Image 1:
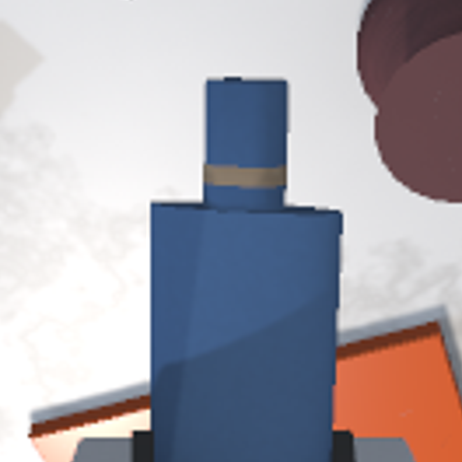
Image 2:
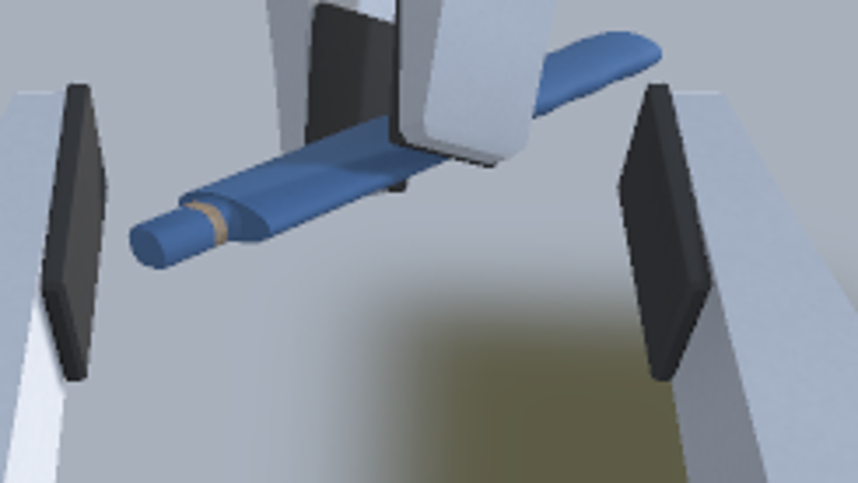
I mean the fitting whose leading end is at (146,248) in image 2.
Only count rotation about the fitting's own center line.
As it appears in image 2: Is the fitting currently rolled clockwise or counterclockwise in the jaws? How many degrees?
Clockwise, 20°
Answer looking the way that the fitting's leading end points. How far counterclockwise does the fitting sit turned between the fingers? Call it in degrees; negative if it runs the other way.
+20
